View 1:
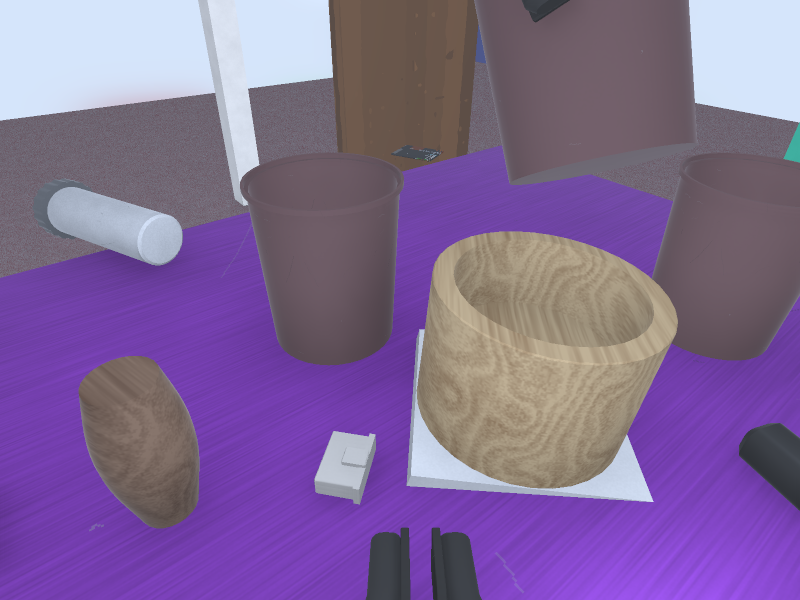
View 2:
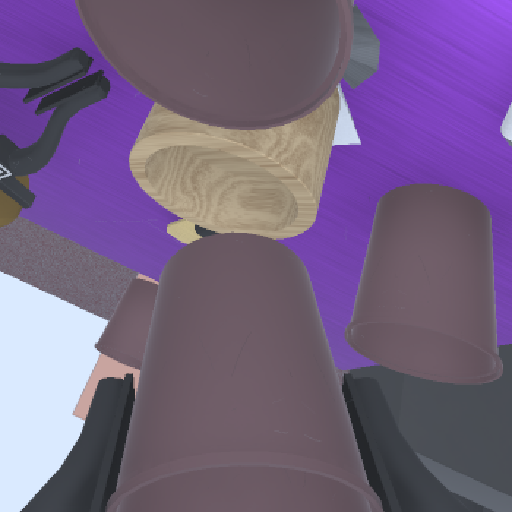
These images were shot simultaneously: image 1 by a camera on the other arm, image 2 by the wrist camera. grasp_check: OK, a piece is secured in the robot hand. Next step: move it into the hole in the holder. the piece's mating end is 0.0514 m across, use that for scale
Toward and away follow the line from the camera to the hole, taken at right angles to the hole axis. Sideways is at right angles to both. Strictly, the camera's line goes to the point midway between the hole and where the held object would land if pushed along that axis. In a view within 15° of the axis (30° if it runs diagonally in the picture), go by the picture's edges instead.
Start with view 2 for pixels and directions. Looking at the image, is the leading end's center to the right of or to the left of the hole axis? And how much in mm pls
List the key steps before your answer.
Leading end at [234, 291], hole at [219, 194]
Gap along the axis ≈ 33.9 mm
Pushed straight in, it lands at [259, 205]
Its miss has a component of 41.8 px to the right
Scale that way ≈ 2.65 px/mm
Offset = 41.8 / 2.65 = 15.8 mm
So: 15.8 mm right
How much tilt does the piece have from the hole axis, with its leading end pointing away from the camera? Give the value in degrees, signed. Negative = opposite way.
29
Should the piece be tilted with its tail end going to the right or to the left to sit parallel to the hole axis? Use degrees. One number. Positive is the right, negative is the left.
-12
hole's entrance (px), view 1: [550, 284]
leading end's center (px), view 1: [597, 166]
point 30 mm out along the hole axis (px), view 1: [577, 193]
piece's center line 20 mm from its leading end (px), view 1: [588, 97]
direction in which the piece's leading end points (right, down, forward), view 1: [0.17, 0.98, 0.10]
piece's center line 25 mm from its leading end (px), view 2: [236, 355]
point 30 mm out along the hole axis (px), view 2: [193, 266]
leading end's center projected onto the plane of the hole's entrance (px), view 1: [567, 265]
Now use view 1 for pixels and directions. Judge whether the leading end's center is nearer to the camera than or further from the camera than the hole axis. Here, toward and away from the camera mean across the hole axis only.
further
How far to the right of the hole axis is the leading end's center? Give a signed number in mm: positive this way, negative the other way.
3.1
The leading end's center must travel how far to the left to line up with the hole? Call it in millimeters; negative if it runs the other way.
3.1
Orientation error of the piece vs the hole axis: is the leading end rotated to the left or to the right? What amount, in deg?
24° right
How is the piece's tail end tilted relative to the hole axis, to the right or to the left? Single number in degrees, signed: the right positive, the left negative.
-24
